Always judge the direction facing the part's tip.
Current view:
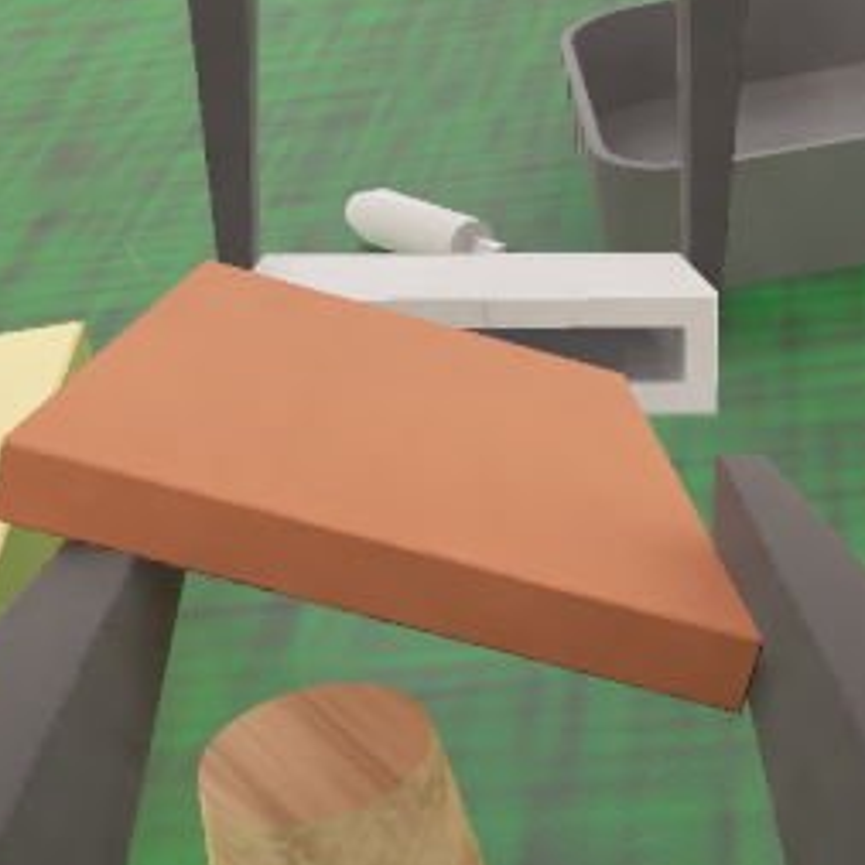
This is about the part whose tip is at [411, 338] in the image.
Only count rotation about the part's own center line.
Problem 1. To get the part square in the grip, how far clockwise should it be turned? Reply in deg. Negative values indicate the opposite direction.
16
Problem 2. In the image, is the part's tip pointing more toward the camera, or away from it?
Away
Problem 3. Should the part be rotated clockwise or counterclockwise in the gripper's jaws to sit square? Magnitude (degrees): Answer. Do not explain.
Clockwise, 16 degrees
